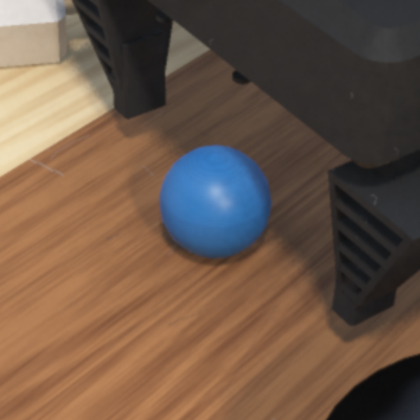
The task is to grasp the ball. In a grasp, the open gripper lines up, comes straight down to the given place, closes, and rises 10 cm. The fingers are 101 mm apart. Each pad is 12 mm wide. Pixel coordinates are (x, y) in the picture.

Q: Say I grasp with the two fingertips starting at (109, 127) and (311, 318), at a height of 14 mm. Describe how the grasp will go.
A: It's held firmly, and lifts cleanly.
